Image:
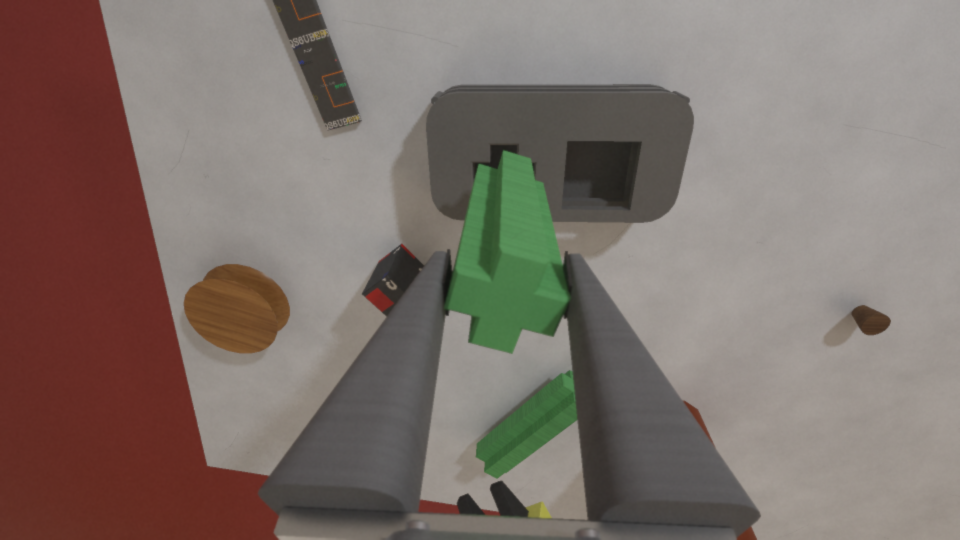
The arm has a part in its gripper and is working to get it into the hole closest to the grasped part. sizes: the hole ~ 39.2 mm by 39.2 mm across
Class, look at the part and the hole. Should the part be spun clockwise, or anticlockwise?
anticlockwise
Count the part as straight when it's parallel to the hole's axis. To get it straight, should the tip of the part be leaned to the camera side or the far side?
Lean it 3° to the camera side.
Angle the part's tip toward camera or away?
toward
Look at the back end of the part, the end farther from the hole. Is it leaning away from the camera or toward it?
Toward it
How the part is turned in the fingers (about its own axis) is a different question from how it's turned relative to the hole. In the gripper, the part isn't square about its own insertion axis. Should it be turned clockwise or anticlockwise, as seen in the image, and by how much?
anticlockwise, 16°
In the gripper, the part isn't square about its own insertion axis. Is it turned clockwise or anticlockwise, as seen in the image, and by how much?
clockwise, 16°
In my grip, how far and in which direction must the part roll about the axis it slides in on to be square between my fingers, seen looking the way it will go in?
16° counterclockwise
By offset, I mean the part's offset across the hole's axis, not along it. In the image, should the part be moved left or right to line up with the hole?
Left
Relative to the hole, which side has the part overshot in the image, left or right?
Right
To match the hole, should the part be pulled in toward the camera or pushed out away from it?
Pushed out
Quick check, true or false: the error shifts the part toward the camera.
True
